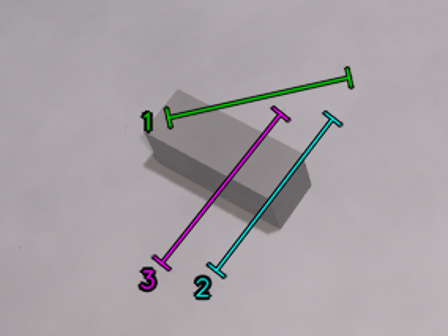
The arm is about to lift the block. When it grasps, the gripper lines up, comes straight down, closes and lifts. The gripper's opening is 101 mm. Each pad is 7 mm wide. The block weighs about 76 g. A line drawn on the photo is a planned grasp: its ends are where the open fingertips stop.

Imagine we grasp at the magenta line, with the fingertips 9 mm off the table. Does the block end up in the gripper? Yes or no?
Yes
